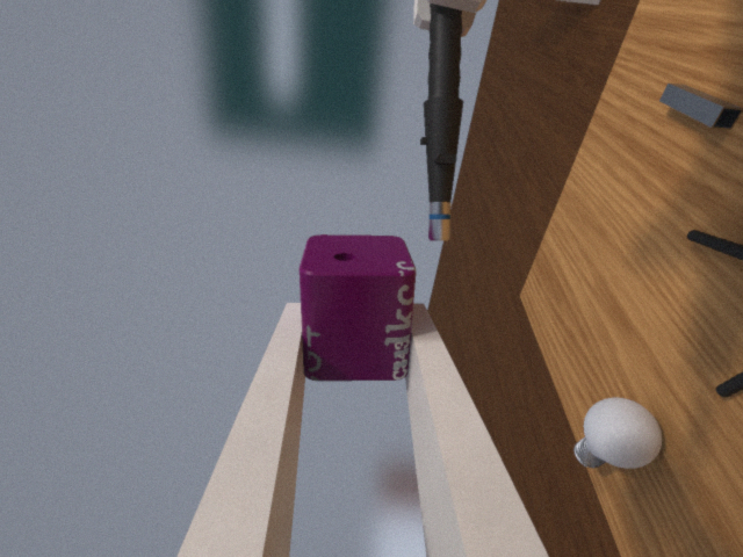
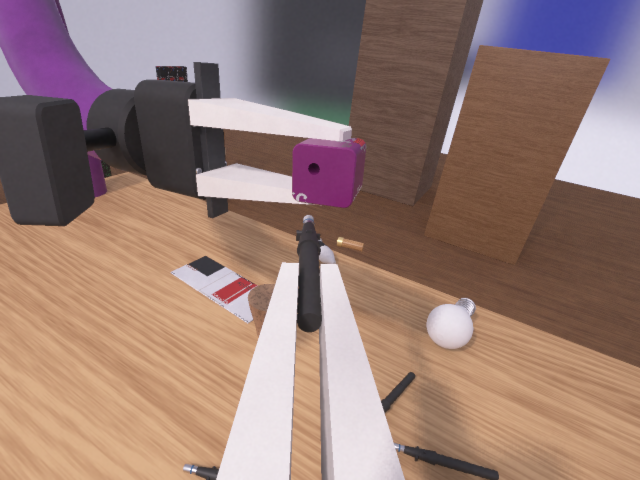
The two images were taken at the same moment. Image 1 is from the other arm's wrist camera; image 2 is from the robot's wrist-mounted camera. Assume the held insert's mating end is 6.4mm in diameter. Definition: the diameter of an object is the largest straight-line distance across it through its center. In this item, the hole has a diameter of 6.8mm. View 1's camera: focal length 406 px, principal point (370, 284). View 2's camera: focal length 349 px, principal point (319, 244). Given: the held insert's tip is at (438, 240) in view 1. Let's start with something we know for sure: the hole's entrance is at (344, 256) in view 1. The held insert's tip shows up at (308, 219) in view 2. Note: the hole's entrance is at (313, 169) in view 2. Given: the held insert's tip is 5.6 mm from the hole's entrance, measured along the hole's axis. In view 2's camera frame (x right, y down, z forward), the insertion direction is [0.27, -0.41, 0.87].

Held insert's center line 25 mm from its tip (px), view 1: (441, 155)
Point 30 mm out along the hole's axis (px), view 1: (345, 154)
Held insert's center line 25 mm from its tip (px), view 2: (308, 237)
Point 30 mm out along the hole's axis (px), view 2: (296, 182)
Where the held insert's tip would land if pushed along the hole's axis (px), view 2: (311, 216)
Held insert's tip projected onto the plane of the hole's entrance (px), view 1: (437, 258)

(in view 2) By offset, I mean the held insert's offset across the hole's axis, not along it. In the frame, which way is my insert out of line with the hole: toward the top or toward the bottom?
bottom

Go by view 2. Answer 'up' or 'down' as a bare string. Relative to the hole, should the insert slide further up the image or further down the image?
up

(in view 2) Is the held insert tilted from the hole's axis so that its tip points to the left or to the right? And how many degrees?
17° left

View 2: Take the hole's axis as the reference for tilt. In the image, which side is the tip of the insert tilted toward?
Left

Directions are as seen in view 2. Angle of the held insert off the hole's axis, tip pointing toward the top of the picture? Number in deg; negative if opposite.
1

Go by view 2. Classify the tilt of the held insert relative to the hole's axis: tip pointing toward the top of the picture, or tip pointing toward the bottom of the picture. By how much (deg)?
1° up

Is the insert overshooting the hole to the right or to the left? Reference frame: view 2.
left

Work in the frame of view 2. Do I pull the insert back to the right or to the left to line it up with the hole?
right

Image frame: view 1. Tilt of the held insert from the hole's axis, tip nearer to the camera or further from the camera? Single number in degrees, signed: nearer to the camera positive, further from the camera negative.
17

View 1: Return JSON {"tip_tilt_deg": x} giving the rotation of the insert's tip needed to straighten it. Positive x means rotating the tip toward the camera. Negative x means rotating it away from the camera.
{"tip_tilt_deg": -17}
